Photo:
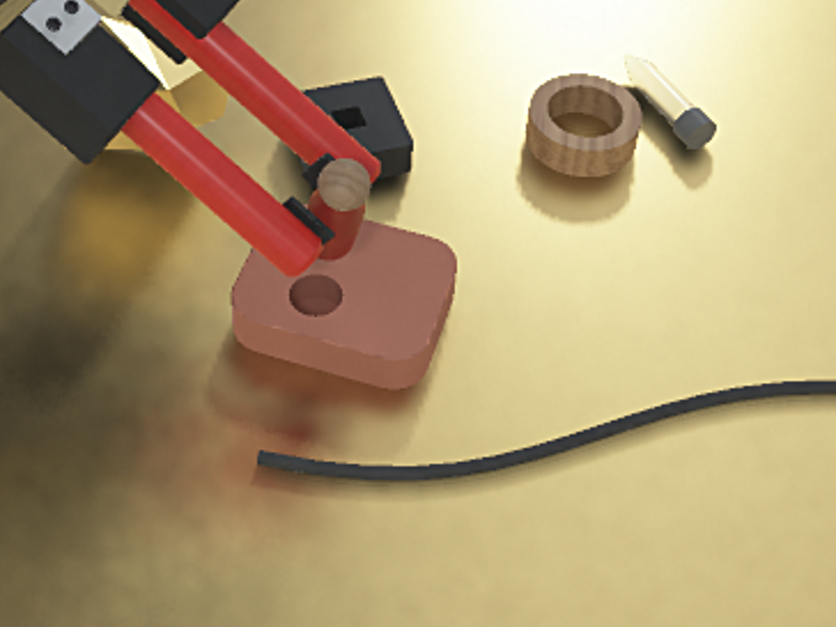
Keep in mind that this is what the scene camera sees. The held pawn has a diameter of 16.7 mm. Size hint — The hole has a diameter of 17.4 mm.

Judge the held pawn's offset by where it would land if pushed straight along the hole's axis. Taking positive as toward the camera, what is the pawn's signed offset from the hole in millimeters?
+1.9 mm

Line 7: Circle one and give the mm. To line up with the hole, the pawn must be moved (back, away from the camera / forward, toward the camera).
Back, away from the camera, 1.9 mm

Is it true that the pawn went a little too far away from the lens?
No

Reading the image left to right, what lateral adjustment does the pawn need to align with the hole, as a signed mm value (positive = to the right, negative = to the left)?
-3.6 mm

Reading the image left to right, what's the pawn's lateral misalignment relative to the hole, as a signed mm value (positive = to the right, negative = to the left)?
+3.6 mm

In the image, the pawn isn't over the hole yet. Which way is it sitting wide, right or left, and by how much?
Right, 3.6 mm

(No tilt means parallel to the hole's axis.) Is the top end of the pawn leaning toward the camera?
Yes

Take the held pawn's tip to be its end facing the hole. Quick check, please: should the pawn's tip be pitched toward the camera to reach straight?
Yes

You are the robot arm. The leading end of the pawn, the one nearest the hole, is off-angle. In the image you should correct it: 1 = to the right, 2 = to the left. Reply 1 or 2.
1

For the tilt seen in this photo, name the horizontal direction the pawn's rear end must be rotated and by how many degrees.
Left, 7.3°

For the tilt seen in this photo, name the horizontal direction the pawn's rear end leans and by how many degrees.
Right, 7.3°
